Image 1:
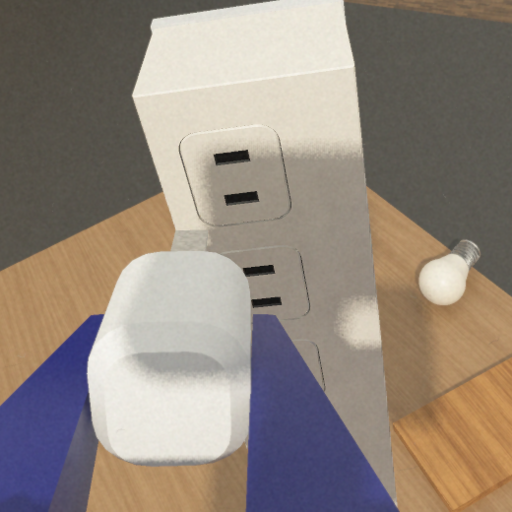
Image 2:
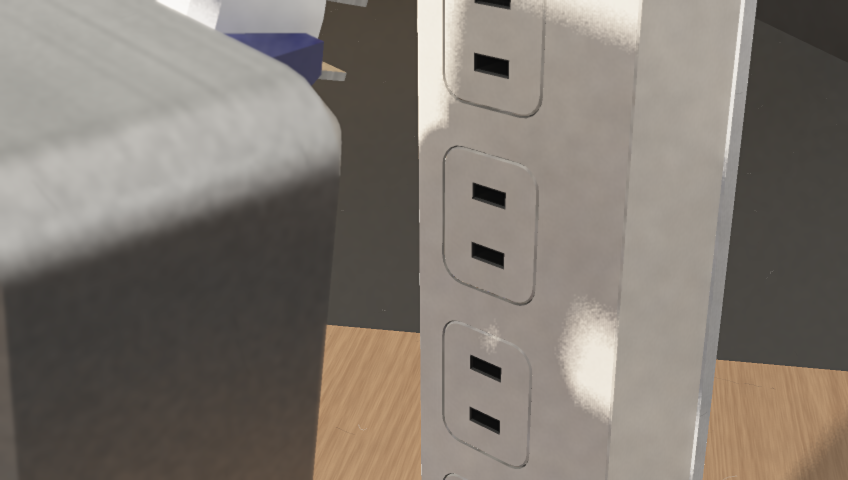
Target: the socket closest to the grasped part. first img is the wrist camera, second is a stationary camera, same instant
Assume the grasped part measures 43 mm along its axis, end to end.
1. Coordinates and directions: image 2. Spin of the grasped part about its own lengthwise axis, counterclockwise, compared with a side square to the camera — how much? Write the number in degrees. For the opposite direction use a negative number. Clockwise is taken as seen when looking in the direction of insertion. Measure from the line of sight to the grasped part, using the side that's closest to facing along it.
-12.1
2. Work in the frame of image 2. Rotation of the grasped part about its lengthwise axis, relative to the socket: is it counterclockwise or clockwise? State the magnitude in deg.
Clockwise, 9.0°
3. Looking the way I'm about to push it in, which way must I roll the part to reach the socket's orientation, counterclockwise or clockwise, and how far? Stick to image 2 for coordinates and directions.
Counterclockwise, 9.0°.
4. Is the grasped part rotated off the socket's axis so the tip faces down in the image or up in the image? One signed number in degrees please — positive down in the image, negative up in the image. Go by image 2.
14.0
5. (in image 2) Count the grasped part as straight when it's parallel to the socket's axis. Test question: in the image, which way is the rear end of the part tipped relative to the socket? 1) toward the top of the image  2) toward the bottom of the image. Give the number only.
1
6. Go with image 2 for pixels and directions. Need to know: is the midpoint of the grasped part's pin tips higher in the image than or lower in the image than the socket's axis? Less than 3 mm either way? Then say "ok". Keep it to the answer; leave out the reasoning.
Higher
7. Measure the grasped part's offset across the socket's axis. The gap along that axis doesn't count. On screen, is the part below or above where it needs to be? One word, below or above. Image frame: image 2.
above
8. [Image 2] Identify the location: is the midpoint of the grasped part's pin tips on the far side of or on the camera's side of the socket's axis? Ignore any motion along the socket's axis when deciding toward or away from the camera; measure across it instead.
Far side
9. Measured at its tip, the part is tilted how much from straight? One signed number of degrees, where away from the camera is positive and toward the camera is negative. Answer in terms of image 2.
+10.0°
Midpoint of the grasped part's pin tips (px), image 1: (193, 261)
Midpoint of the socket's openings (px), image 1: (236, 178)
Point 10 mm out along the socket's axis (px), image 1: (235, 205)
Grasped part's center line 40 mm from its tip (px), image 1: (170, 398)
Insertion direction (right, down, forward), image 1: [0.00, -0.57, 0.82]
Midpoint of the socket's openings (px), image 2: (491, 31)
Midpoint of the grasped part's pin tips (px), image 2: (344, 34)
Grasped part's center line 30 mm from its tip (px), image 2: (210, 16)
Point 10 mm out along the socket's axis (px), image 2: (455, 42)
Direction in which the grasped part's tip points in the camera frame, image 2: [0.60, -0.05, 0.80]
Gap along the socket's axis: 30.4 mm
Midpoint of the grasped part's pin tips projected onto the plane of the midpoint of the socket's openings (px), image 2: (463, 3)
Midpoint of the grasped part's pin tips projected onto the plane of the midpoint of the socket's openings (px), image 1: (205, 168)
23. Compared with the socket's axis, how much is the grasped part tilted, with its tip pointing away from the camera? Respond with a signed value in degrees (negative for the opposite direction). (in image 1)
17.1
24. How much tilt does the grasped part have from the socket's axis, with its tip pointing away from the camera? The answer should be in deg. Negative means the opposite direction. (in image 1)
17.1
